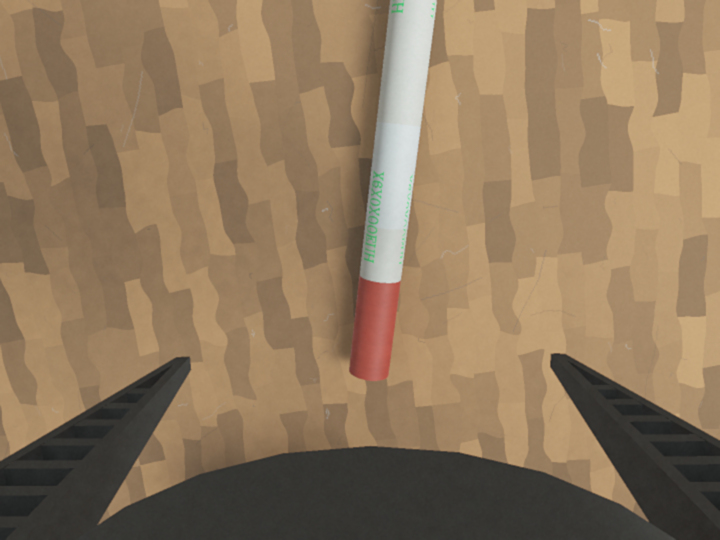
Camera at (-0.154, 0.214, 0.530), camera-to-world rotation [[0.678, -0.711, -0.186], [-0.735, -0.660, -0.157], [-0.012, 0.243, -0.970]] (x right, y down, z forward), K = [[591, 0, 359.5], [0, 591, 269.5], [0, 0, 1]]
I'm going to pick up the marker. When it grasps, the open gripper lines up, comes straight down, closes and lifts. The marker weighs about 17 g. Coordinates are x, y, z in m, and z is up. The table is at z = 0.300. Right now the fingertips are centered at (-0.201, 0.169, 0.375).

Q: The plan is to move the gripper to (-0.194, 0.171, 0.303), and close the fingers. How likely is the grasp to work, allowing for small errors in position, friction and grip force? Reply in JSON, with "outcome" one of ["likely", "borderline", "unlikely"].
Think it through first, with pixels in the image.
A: Open fingertips: (250, 275) and (505, 272)
Their height above the table: 0.003 m
Way in: clear.
The fingers overlap it by 0.013 m from their tips.
Width at the pads: 0.016 m
Once gripped, the pads press on it head-on.
Weight: about 17 g
Center of mass: (389, 201), 0.030 m horizontally from the middle of where it's gripped
The pads can hold that.
Answer: {"outcome": "likely"}

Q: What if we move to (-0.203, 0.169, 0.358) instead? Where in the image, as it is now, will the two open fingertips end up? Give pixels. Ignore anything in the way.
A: (202, 346) and (529, 343)

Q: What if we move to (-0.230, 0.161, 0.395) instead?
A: (123, 490) and (513, 488)
